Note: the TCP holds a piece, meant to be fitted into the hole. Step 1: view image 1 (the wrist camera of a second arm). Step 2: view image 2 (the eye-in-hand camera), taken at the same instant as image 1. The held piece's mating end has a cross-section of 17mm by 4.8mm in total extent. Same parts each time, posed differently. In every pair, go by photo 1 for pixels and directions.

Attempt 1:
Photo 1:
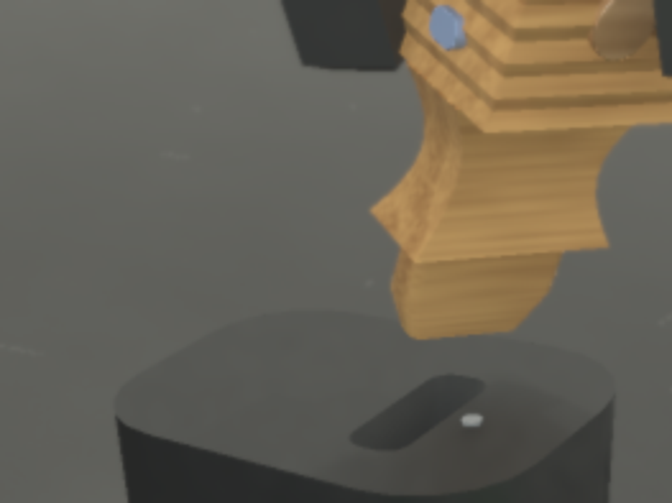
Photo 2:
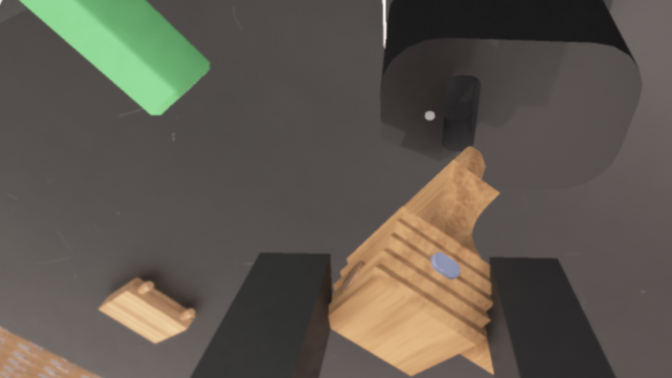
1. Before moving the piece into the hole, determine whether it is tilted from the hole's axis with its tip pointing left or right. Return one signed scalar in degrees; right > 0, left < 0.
-14.9

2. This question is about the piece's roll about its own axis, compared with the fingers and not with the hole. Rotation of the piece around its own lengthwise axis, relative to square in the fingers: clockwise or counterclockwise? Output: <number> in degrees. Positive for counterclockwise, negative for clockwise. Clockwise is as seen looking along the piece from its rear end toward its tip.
-30.7

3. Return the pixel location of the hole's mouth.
[418, 411]

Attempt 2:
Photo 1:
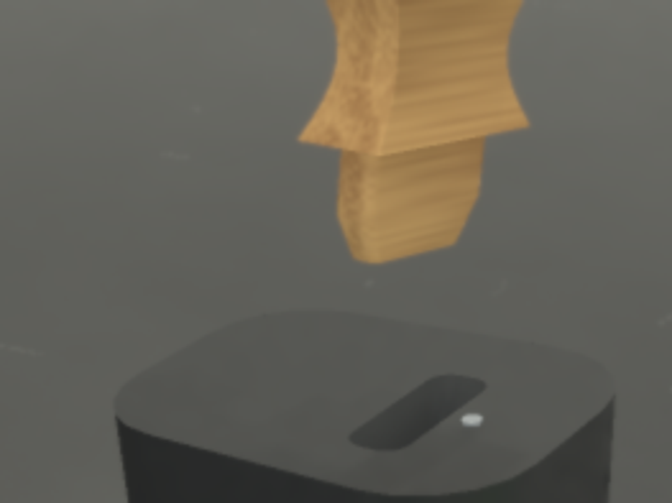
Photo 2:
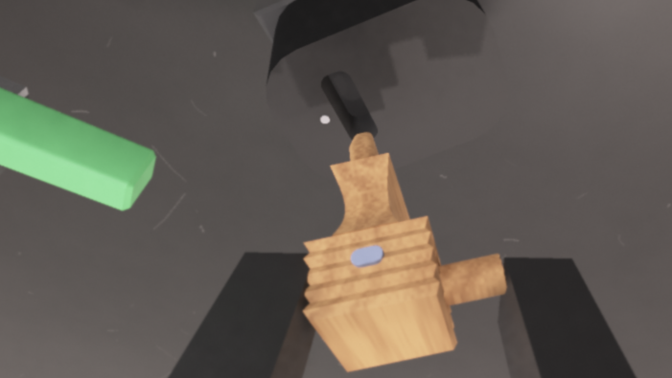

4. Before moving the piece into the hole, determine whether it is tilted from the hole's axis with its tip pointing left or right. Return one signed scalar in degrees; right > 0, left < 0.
-6.7

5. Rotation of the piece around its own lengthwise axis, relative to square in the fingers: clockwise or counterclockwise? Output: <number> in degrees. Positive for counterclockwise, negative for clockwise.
+11.6

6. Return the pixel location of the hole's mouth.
[418, 411]

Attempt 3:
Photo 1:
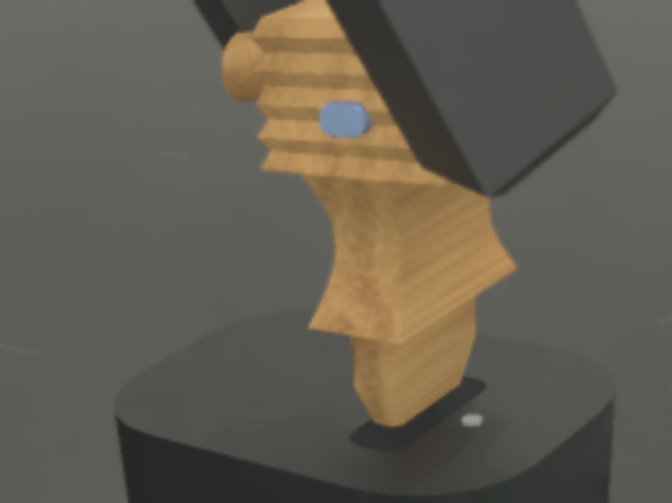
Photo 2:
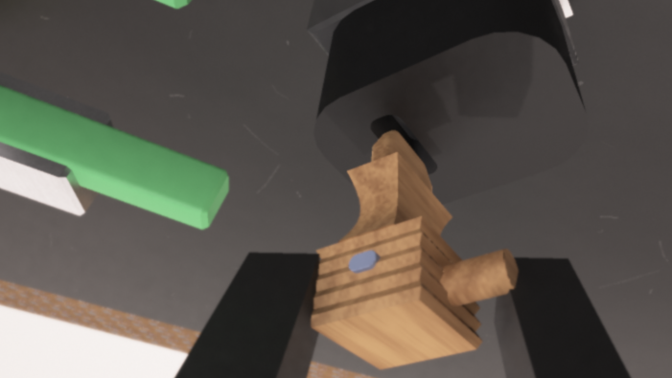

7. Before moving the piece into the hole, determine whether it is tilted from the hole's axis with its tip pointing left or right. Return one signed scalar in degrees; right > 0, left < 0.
-0.1

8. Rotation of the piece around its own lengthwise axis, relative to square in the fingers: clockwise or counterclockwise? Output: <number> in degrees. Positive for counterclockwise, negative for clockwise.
+30.5

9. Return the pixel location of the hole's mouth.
[418, 411]

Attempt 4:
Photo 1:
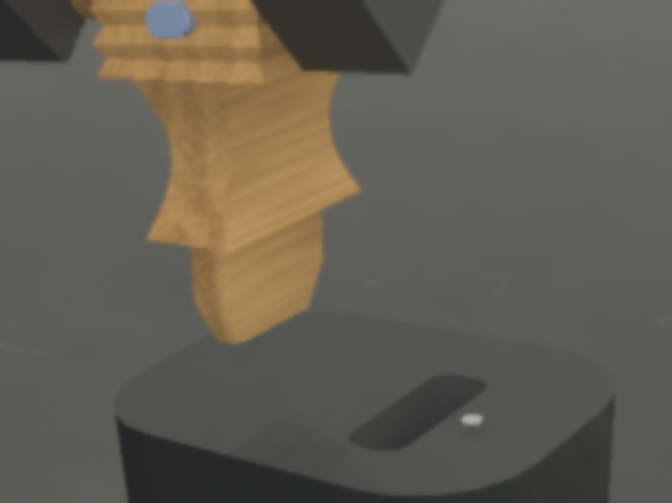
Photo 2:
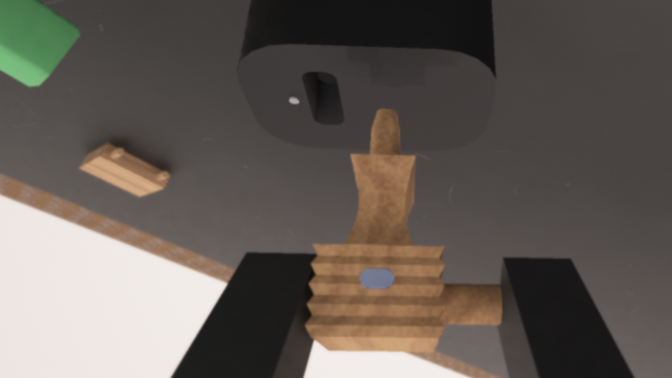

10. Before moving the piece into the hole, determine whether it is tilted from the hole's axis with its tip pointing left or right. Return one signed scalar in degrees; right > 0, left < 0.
-1.2

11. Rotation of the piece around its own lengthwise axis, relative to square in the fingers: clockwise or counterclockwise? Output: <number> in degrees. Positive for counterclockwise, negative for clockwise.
0.0

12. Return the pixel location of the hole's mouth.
[418, 411]

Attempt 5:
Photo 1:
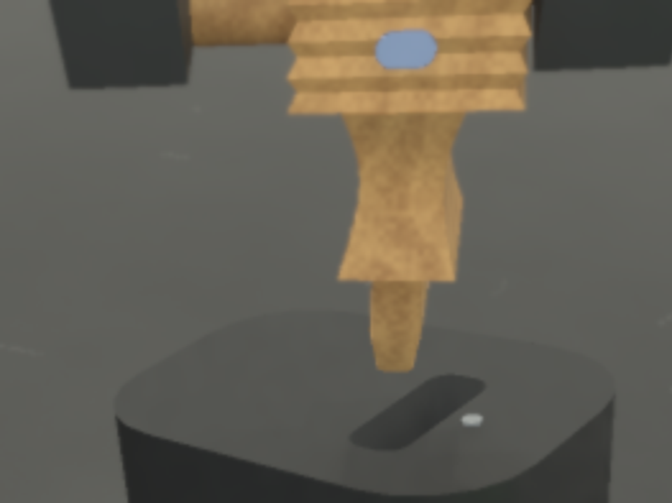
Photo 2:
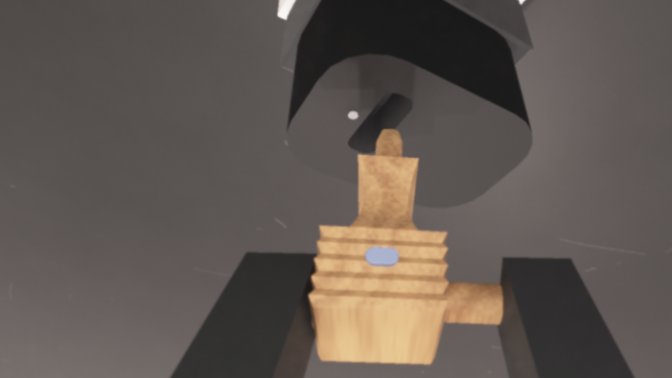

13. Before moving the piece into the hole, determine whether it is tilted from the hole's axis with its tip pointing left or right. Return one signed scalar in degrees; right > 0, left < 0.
-4.0

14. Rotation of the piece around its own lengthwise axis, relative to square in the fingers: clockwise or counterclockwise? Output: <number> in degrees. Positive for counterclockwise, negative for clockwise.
-3.1

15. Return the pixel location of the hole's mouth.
[418, 411]
